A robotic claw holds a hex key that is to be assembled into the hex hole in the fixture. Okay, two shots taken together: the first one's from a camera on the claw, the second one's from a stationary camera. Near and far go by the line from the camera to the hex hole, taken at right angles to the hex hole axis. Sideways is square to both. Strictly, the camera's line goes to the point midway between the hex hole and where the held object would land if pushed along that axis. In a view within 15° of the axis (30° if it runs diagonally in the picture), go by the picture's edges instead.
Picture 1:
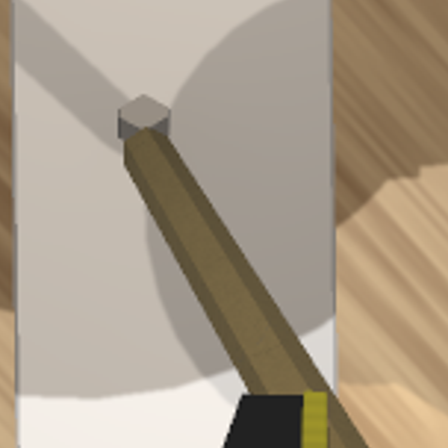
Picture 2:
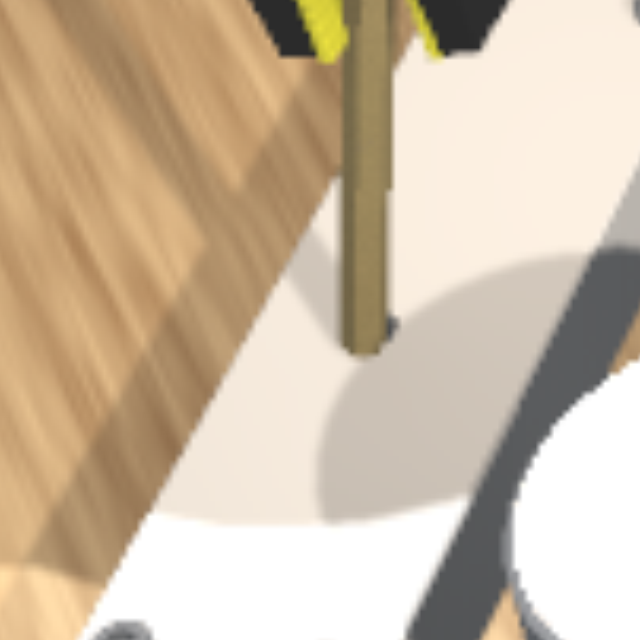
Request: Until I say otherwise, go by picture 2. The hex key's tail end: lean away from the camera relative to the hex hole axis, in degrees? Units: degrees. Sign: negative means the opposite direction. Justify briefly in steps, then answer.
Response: If it were straight, the hex key would be seen about 47° from end-on
It's seen about 35° from end-on
Its tail end leans 47 - 35 = 12° towards the camera, so its tip points away from the camera
Answer: -12

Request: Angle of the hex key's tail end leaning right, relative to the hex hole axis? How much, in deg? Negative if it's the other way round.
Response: 9

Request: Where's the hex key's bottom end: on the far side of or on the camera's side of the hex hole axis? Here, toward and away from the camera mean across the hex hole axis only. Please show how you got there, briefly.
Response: Picture 2: tip at [362, 341], hex hole at [372, 329]
Picture 1: tip at [145, 149], hex hole at [143, 122]
Let g be the gap along the axis, d the offset away from picture 2's camera, and s the offset to the right in picture 2
s ≈ -1.2 mm
In picture 2 it looks -0.8 mm out along the axis: 0.73 g + 0.68 d = -0.8
In picture 1 it looks 2.5 mm out along the axis: 0.32 g - 0.78 d - 0.54 s = 2.5
Solving: g = 0.8 mm, d = -2.0 mm
Answer: camera's side
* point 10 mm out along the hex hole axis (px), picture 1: [143, 160]
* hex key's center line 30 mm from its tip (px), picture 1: [246, 319]
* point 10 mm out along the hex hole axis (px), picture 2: [352, 257]
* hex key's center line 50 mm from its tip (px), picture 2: [369, 27]
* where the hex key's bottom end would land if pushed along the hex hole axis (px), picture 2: [364, 346]
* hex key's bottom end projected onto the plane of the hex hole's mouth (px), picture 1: [145, 146]

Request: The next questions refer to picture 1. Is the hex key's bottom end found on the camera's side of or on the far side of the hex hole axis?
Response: far side

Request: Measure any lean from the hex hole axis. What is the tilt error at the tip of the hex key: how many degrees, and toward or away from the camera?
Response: 5° toward the camera

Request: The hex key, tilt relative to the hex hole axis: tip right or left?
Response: left
